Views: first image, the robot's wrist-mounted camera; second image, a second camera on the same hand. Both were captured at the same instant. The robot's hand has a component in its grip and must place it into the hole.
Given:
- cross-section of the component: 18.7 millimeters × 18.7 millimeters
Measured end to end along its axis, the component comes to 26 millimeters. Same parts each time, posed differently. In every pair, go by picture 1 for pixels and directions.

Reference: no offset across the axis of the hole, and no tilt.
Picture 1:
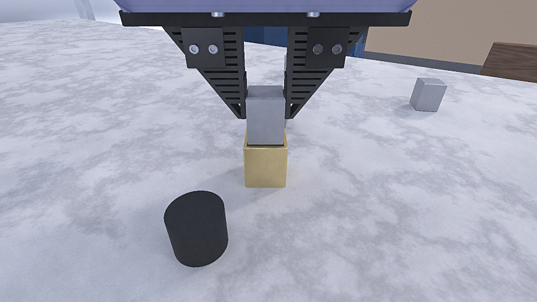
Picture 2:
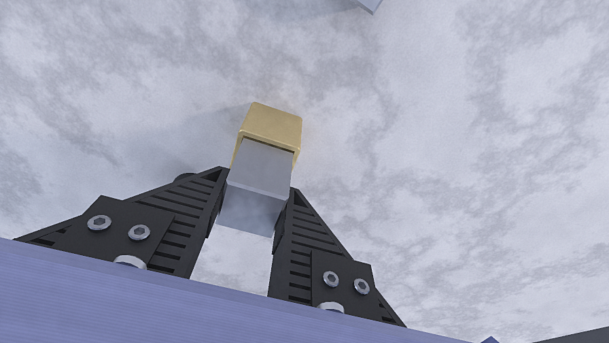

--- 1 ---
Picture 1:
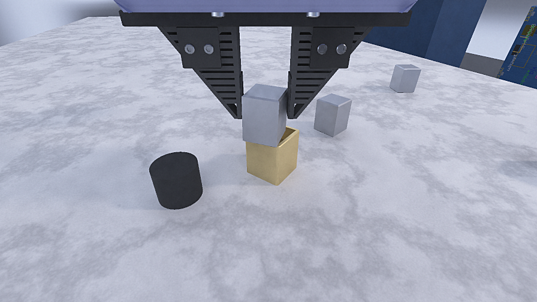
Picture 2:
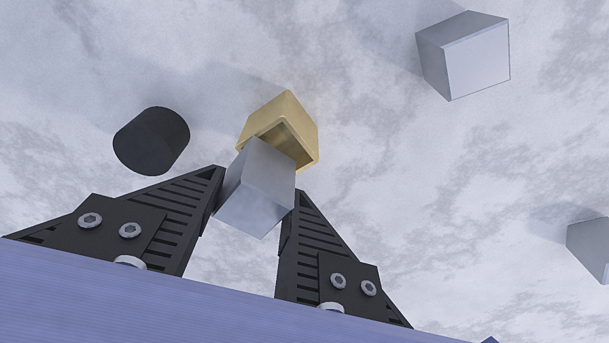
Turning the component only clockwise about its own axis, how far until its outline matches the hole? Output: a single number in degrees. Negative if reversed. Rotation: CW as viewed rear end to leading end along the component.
17

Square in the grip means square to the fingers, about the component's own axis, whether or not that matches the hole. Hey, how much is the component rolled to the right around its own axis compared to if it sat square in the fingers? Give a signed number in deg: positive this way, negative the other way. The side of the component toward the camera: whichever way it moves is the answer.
-18

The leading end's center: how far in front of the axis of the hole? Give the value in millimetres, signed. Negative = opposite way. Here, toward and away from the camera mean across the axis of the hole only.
5.8
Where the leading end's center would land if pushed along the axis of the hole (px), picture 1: (264, 137)
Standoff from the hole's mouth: 0.5 mm

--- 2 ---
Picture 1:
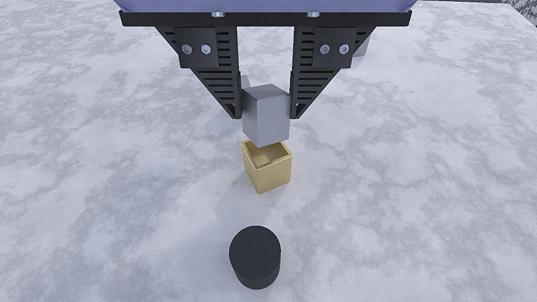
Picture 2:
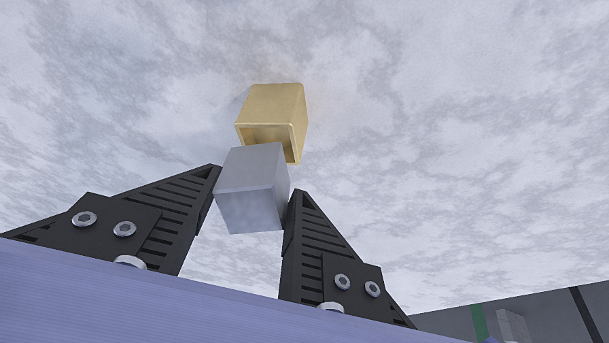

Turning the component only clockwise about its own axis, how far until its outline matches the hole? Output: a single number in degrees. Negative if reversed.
3

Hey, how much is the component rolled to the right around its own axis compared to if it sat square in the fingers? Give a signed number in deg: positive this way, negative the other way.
28

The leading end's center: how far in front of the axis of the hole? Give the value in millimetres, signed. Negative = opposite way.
0.0
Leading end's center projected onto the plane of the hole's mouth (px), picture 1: (265, 148)
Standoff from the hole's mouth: 10.1 mm

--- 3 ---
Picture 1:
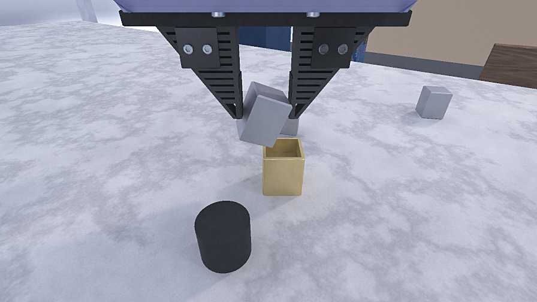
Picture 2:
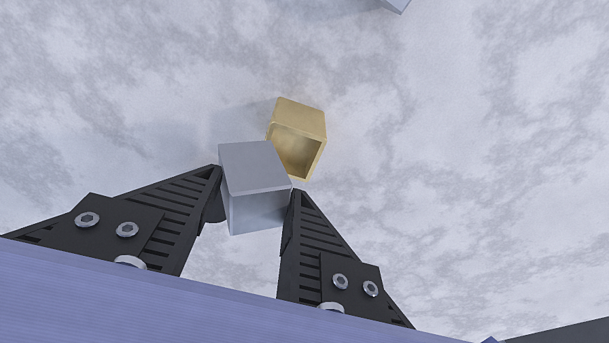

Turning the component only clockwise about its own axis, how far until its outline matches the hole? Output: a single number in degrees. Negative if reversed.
12

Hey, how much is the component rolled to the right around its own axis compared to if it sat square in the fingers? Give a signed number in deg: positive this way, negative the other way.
12

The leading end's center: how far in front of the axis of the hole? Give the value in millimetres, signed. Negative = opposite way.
3.2
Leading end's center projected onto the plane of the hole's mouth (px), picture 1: (253, 150)
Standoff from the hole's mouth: 10.0 mm

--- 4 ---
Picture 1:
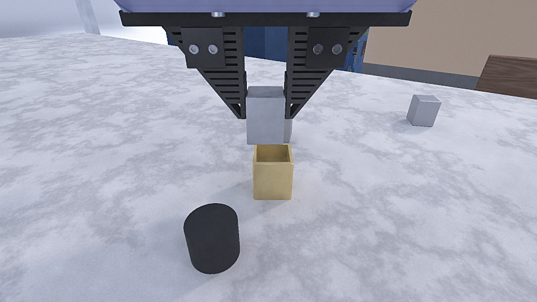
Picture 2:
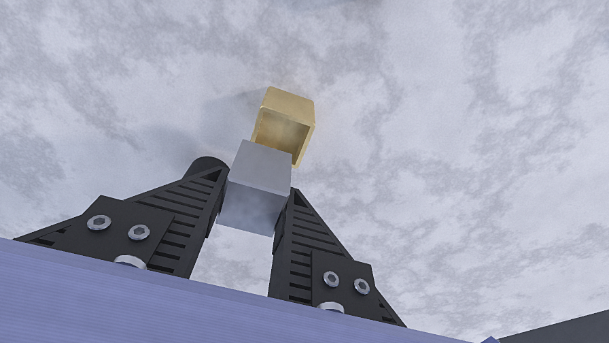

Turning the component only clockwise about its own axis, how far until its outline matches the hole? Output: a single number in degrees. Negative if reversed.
0

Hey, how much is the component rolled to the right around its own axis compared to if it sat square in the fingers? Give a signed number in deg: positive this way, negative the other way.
0

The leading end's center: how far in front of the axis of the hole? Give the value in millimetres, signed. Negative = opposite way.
6.4
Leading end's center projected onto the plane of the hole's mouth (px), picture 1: (265, 158)
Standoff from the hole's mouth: 13.8 mm

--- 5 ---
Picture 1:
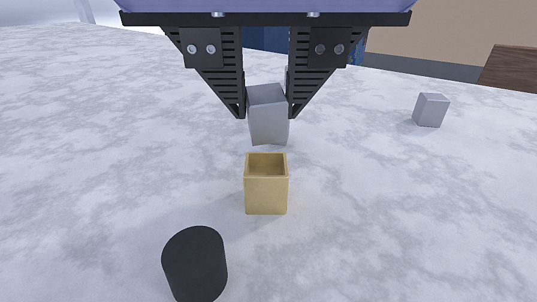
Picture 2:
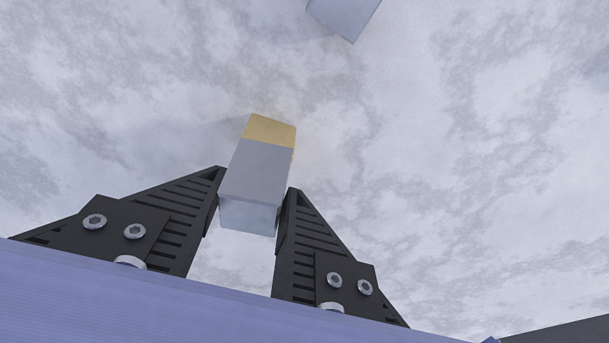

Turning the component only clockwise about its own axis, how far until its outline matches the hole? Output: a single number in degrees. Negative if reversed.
10

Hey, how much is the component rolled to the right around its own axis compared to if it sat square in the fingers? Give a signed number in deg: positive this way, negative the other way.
10

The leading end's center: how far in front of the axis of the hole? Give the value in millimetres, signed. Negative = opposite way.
-13.3
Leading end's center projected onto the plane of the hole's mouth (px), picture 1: (266, 150)
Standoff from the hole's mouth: 11.3 mm
